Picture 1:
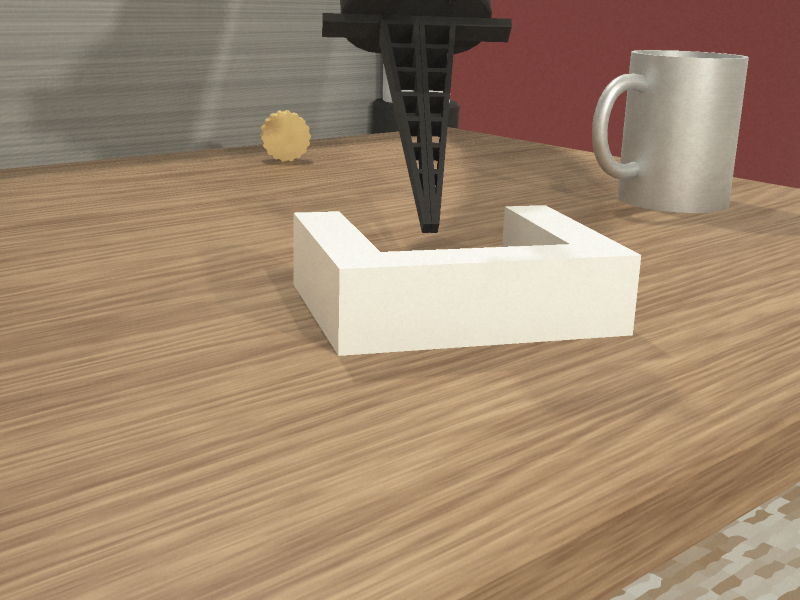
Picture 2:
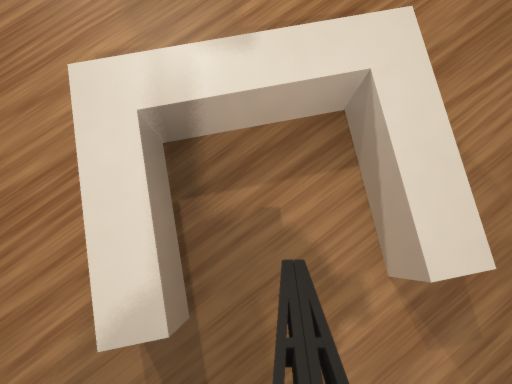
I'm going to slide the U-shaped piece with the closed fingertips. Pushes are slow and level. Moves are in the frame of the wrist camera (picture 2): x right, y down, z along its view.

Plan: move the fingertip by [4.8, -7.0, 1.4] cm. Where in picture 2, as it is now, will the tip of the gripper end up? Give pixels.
[417, 70]

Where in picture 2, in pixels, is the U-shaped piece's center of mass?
[262, 146]

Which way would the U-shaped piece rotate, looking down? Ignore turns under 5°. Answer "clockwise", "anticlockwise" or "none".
anticlockwise
